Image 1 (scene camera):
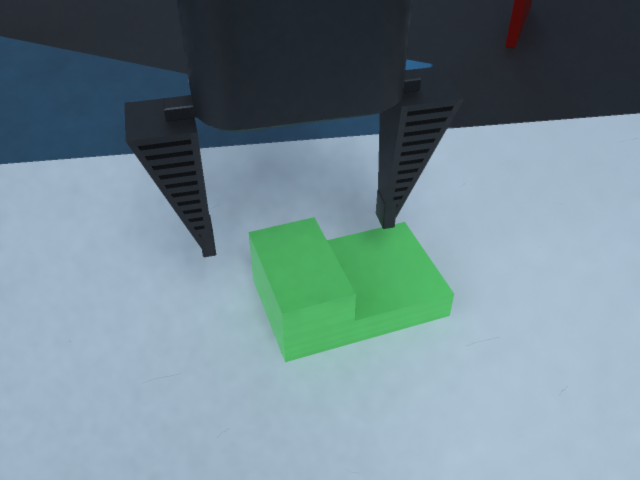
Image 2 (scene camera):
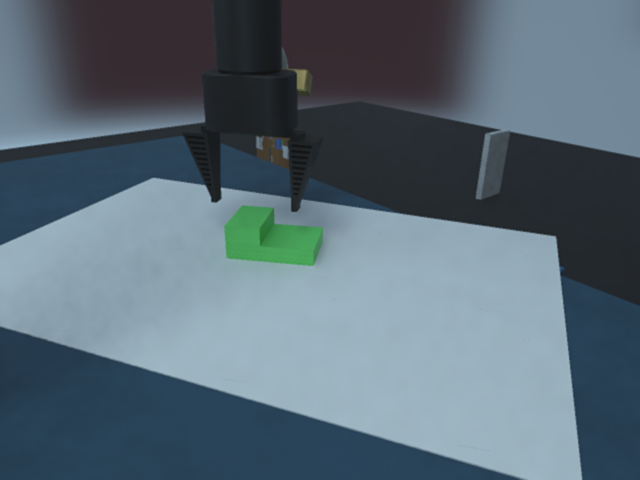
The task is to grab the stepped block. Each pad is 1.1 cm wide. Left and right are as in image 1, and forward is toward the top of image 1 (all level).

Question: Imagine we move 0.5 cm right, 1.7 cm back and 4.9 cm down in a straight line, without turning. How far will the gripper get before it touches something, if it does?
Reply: About 3.1 cm
